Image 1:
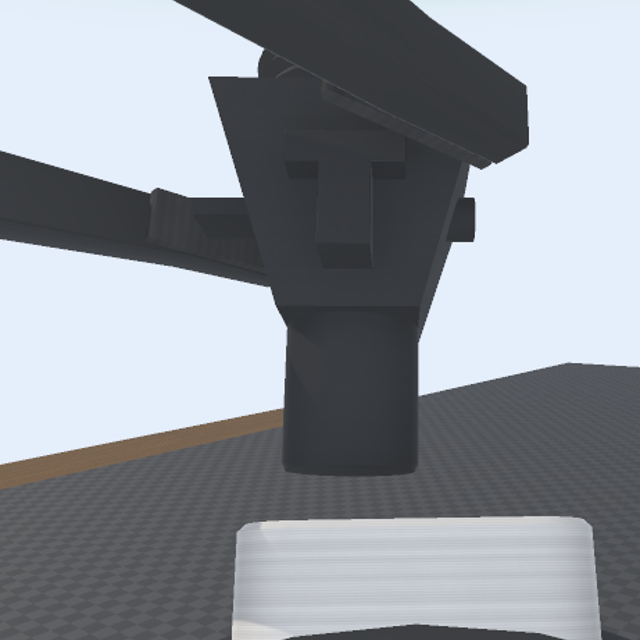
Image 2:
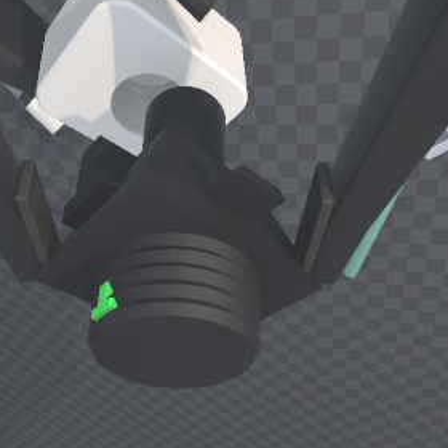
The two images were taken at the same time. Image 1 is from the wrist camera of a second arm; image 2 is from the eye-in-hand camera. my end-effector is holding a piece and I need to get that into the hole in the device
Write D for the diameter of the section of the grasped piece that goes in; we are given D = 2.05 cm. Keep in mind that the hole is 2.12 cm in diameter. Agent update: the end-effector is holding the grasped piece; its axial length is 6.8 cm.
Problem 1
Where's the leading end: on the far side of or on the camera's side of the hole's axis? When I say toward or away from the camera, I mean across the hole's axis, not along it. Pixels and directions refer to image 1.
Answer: Far side
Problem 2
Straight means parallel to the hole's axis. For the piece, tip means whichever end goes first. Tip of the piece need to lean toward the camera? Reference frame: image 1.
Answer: Yes
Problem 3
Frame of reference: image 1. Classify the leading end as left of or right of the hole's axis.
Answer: Left
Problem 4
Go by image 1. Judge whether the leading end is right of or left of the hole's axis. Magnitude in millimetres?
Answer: Left, 9.4 mm
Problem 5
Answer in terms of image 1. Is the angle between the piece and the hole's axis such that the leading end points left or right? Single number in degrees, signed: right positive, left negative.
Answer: -1
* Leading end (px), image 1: [350, 471]
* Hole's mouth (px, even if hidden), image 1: [415, 534]
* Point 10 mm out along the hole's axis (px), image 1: [414, 463]
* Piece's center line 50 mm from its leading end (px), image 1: [356, 166]
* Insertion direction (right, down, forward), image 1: [0.01, 0.95, -0.31]
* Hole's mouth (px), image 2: [149, 106]
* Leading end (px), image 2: [185, 118]
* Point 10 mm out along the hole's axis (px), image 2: [149, 133]
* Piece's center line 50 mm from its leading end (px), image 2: [177, 279]
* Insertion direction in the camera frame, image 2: [-0.03, -0.86, 0.50]
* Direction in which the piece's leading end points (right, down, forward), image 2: [0.03, -0.85, 0.52]
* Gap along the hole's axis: 9.7 mm
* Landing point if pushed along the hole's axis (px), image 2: [185, 92]
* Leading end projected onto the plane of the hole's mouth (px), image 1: [349, 537]
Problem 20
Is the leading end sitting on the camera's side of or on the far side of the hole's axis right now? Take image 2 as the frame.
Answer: Camera's side
